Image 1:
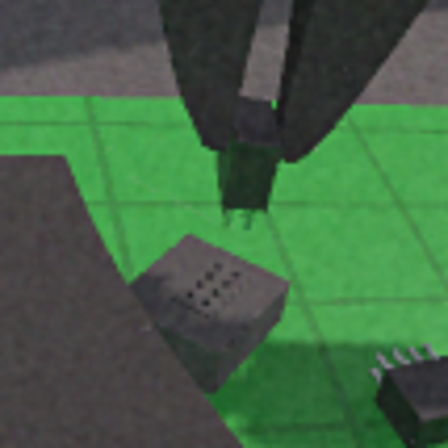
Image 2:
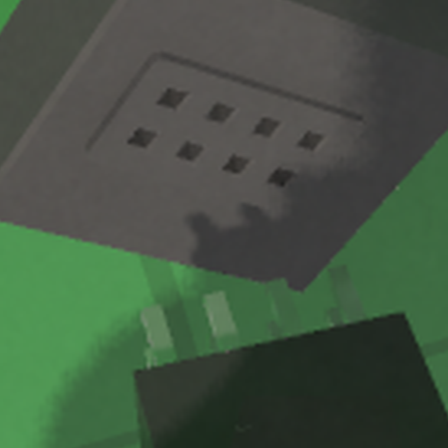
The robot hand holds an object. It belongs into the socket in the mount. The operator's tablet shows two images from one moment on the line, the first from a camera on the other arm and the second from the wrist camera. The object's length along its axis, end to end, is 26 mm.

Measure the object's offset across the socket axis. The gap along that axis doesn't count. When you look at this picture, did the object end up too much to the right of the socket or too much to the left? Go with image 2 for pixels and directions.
left

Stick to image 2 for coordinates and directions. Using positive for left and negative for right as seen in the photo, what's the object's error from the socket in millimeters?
+3.1 mm

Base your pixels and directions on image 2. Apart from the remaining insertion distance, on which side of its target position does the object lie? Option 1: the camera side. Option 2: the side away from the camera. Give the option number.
1

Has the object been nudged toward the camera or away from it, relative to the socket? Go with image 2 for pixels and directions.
Toward it

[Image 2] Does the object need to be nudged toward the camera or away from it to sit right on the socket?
Away from it

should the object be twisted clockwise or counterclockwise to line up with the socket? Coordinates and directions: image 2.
clockwise

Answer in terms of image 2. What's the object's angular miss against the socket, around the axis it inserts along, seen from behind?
34 degrees counterclockwise

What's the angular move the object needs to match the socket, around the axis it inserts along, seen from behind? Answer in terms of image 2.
34 degrees clockwise
